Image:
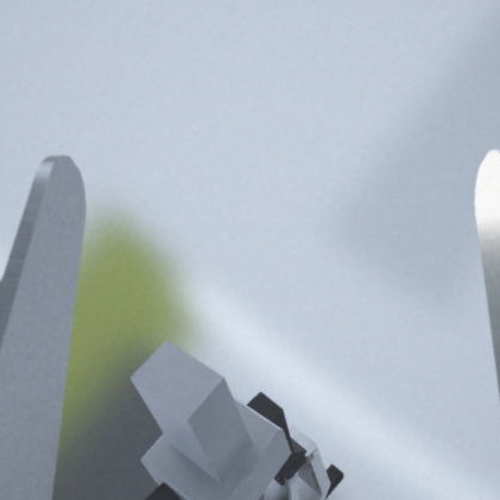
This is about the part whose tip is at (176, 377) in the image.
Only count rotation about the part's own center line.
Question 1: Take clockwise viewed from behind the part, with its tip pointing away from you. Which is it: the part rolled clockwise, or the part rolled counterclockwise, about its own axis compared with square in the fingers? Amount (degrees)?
clockwise, 6°

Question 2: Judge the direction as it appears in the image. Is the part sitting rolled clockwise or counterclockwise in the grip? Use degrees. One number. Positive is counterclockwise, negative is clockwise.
6

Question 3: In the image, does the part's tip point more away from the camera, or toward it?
toward

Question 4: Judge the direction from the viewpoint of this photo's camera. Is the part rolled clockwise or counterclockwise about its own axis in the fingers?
counterclockwise
